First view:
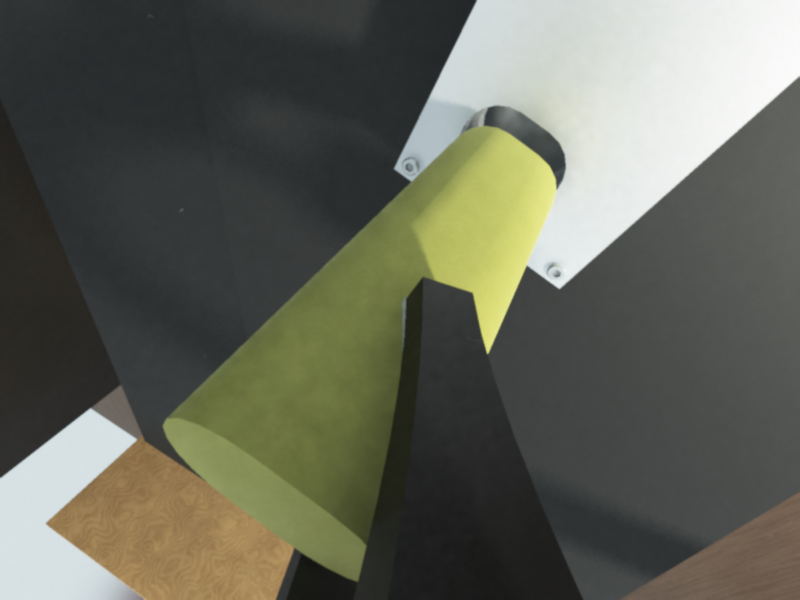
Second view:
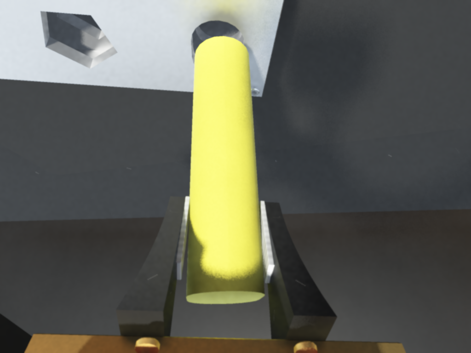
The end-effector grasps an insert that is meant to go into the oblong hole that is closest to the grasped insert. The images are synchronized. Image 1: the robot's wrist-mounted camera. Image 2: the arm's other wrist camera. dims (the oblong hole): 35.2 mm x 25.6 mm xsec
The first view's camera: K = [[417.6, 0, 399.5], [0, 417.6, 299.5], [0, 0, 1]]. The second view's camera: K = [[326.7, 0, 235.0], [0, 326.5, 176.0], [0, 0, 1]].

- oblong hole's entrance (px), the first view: [509, 158]
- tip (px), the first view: [498, 179]
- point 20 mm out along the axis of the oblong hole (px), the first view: [491, 182]
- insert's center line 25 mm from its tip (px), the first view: [471, 219]
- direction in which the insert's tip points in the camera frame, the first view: [0.44, -0.60, 0.67]
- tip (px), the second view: [221, 66]
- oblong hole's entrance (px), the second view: [217, 51]
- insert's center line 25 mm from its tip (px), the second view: [222, 108]
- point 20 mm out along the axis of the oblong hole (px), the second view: [215, 82]
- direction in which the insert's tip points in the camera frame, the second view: [-0.03, -0.89, 0.45]
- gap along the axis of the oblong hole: 11.0 mm
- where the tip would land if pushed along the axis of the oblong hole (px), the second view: [222, 49]
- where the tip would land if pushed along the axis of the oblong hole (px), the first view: [507, 167]
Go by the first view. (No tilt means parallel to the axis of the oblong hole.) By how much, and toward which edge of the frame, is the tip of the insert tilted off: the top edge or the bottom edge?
3° toward the top edge
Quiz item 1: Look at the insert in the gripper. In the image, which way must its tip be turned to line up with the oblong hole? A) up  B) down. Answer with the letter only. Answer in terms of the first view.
B
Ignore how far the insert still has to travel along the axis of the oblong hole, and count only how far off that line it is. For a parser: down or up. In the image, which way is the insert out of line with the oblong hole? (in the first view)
down
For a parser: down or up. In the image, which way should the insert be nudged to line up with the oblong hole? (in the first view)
up
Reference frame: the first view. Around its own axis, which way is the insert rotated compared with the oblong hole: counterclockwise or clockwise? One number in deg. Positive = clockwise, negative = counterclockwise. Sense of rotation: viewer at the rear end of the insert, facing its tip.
1
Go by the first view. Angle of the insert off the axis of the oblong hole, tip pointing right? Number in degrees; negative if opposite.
1
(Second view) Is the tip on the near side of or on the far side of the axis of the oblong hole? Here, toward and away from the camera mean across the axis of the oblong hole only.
near side
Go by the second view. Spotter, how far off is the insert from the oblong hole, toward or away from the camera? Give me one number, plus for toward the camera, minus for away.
+1.2 mm
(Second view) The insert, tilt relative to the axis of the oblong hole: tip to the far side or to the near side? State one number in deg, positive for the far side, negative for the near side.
1
